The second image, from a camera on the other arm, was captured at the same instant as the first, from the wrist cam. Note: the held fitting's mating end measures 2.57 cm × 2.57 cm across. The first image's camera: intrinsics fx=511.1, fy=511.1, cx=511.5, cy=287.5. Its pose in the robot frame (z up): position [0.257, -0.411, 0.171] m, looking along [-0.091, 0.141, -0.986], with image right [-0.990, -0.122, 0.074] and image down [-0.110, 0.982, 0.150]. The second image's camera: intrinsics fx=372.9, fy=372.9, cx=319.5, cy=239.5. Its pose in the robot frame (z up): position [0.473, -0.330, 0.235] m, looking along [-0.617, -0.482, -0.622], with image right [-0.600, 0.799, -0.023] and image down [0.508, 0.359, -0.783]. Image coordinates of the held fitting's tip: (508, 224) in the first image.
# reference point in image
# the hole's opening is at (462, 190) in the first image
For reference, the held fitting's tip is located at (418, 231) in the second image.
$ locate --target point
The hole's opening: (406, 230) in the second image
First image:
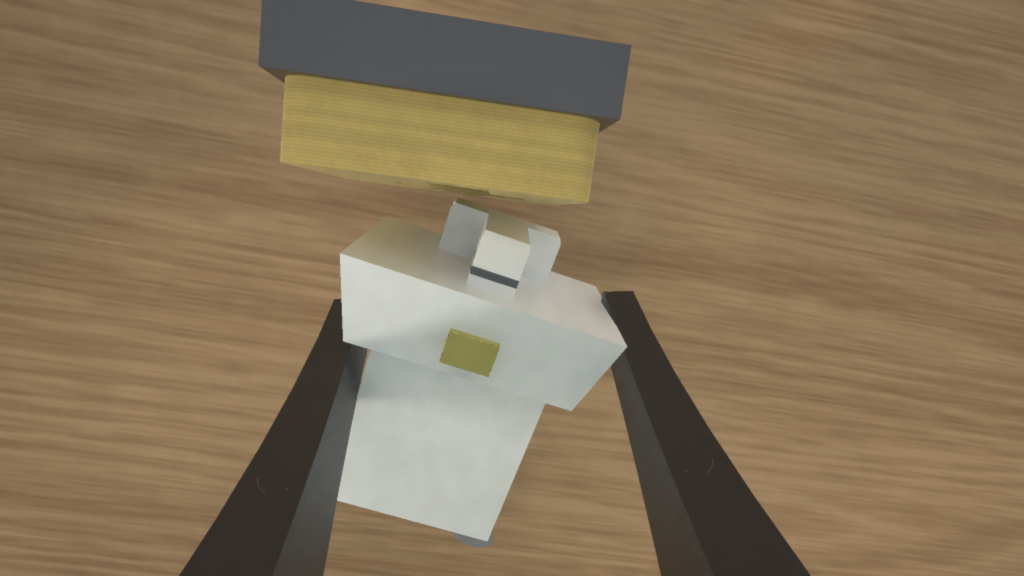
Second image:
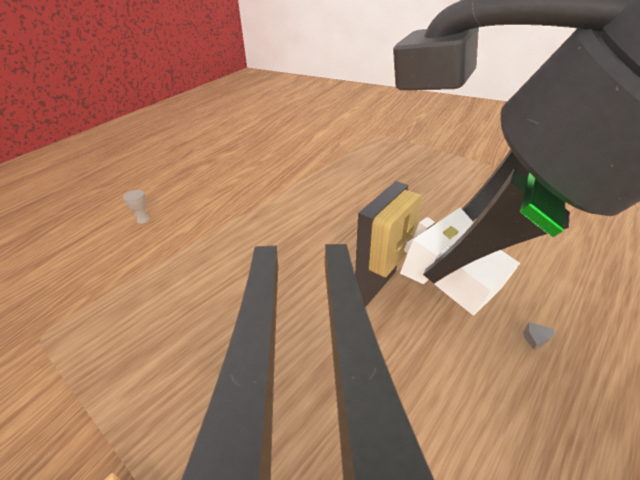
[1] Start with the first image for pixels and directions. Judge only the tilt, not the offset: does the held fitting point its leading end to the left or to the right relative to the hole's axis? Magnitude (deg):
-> 12 degrees right

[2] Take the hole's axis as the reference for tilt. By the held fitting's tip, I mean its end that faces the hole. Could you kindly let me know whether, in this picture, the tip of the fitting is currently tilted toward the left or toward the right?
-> The tip is tilted toward the right.

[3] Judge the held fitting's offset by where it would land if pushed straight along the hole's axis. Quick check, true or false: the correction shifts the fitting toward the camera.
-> True

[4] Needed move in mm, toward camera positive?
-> 5 mm

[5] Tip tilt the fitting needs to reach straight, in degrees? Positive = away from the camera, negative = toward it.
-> +10°

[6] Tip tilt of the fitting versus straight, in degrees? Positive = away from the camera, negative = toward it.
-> -10°

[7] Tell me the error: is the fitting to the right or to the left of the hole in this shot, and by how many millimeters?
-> To the right, 10 millimeters

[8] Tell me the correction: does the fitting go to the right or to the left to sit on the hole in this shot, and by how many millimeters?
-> To the left, 10 millimeters

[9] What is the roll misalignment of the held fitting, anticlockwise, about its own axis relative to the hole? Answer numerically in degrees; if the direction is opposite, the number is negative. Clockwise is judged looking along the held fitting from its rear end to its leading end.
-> 2
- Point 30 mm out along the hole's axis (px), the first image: (445, 336)
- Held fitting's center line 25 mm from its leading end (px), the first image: (472, 328)
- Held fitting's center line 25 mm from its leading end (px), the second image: (445, 251)
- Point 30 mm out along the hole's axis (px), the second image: (444, 245)
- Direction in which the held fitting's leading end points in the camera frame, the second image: [-0.65, -0.59, 0.48]
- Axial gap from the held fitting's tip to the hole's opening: 6 mm
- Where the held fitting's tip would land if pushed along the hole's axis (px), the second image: (411, 228)
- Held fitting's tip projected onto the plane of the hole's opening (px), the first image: (511, 197)

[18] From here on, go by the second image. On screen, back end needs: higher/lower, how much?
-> Higher, 15°
